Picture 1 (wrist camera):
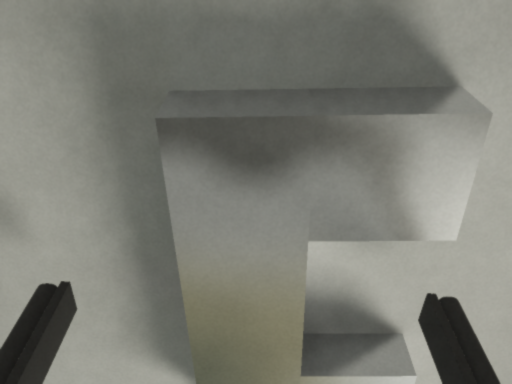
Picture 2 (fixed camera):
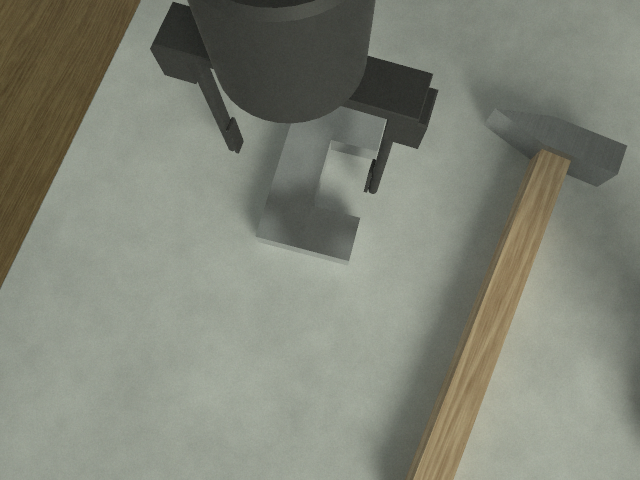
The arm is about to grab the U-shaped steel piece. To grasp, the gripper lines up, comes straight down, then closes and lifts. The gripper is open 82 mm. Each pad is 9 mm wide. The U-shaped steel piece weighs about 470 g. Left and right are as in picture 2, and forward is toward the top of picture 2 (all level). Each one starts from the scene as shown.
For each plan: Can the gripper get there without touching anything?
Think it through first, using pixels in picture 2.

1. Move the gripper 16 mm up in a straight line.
Path of the gripper's tip: (302, 166) to (301, 155)
Height above the table: 10 mm to 26 mm
Nothing is in the way.
Answer: Yes.

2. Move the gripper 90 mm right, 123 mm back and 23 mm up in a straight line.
Path of the gripper's tip: (302, 166) to (475, 373)
Height above the table: 10 mm to 33 mm
Nothing is in the way.
Answer: Yes.

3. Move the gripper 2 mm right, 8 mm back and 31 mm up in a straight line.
Path of the gripper's tip: (302, 166) to (303, 157)
Height above the table: 10 mm to 41 mm
Nothing is in the way.
Answer: Yes.
